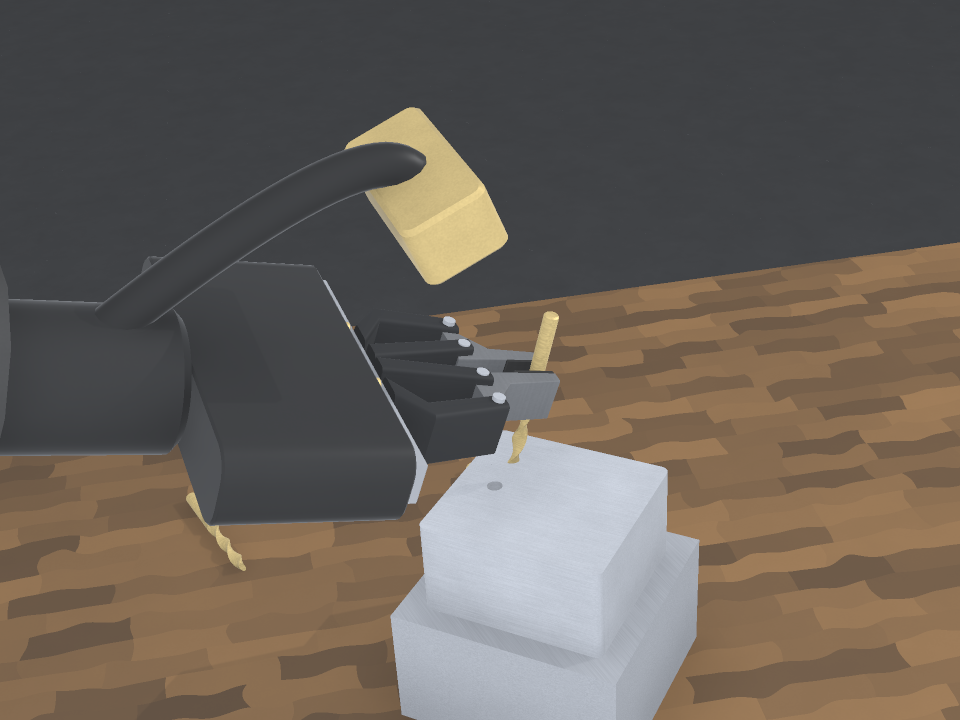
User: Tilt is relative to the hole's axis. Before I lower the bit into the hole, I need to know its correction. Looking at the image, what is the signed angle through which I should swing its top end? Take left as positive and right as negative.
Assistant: 15°
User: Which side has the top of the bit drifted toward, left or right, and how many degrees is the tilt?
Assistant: Right, 15°
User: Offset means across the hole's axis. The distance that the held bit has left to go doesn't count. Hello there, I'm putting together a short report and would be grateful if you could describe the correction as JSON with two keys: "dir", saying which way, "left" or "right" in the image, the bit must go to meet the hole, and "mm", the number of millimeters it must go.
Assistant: {"dir": "left", "mm": 7.5}
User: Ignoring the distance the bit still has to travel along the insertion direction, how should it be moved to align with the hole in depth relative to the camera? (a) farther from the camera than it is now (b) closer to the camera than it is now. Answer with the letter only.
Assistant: b
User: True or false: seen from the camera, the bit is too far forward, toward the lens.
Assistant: False
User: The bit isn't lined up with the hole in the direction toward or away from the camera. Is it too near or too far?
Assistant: Too far
